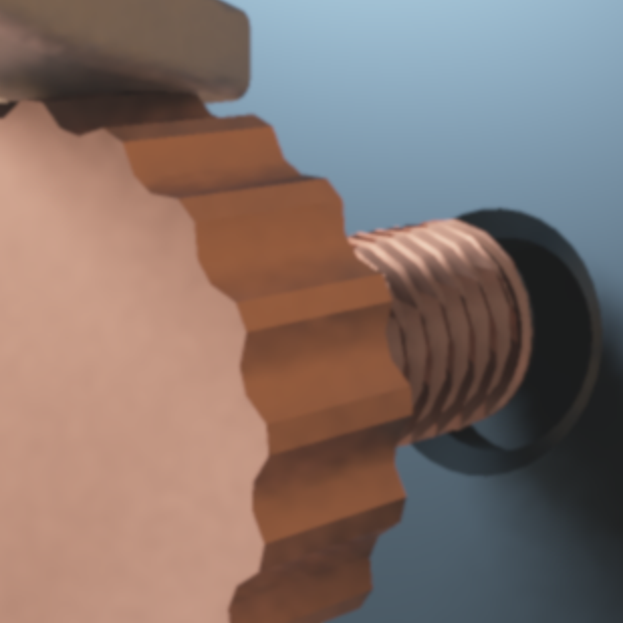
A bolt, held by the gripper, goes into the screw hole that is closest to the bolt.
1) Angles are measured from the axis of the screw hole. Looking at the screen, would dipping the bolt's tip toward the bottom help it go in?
Yes
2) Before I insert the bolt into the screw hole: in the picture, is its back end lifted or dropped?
Dropped
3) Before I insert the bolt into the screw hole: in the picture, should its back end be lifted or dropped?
Lifted
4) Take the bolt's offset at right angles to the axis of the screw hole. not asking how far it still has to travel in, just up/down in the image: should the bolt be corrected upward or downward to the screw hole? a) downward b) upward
a
